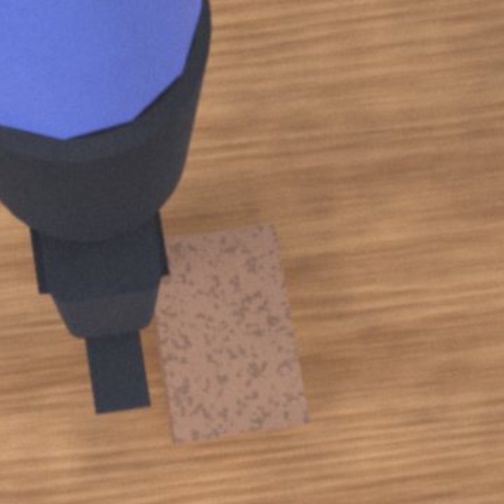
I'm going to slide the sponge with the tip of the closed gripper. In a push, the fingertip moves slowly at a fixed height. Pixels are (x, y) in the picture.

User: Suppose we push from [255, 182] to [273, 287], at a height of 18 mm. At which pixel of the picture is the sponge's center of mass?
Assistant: [222, 336]

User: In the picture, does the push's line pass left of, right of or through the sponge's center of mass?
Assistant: Right of it

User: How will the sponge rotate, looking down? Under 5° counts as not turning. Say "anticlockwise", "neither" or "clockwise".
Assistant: clockwise
